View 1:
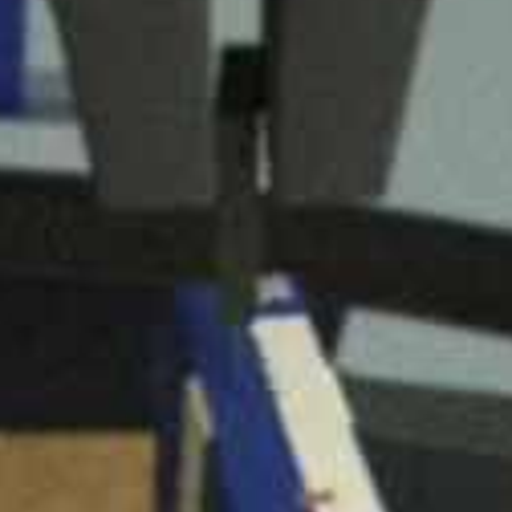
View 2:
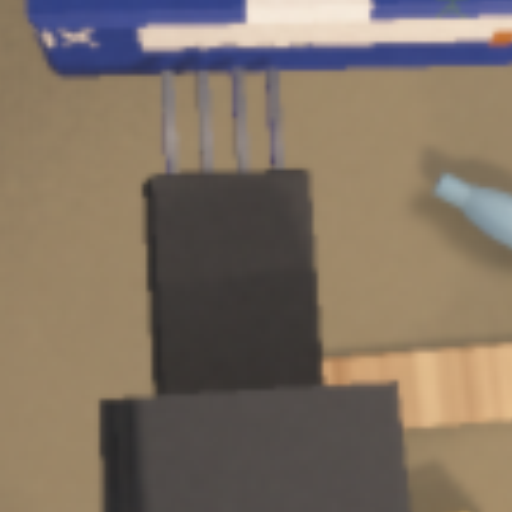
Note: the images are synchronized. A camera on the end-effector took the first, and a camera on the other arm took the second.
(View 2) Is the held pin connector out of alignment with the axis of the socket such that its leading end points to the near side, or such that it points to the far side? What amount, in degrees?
near side, 4°

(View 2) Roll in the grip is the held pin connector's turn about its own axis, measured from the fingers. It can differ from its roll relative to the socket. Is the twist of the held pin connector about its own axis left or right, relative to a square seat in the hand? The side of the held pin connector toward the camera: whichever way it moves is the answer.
right

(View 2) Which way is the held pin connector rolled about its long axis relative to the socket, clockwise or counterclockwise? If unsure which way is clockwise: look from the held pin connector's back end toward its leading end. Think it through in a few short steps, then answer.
Across its leading end, its midline runs from (161, 70) to (277, 69)
Matched to the socket, that would run from (160, 73) to (279, 66)
So it's rolled about 14° clockwise
Answer: clockwise

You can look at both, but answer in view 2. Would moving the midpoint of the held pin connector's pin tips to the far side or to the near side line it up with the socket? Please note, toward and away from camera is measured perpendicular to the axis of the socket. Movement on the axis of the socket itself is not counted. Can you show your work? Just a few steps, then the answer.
View 2: leading end at (219, 70), socket at (246, 47)
View 1: leading end at (238, 348), socket at (265, 367)
Let g be the gap along the axis, d the offset away from view 2's camera, and s the offset to the right in view 2
s ≈ -1.9 mm
In view 2 it looks 1.6 mm out along the axis: 0.96 g + 0.28 d = 1.6
In view 1 it looks -2.7 mm across the axis (right is positive): -0.96 d + 0.28 s = -2.7
Solving: g = 1.0 mm, d = 2.3 mm
Answer: near side

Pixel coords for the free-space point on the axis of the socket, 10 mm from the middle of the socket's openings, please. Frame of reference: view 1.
(274, 281)

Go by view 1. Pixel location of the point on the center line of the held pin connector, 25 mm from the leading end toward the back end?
(237, 120)

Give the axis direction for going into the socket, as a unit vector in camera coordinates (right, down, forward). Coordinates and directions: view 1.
[-0.05, 0.72, 0.70]

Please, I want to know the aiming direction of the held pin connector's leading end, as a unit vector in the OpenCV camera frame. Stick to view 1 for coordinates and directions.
[0.02, 0.68, 0.73]

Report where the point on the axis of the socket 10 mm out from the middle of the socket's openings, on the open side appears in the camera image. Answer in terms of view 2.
(250, 187)

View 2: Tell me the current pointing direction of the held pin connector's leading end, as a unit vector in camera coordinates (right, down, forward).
[-0.06, -0.98, 0.16]

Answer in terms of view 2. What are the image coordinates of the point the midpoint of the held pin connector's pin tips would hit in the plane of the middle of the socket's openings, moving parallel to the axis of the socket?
(219, 56)

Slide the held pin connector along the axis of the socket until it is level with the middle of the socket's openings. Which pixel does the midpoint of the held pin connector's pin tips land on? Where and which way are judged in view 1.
(238, 356)

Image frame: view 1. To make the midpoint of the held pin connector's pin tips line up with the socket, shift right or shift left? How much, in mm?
right, 2.7 mm
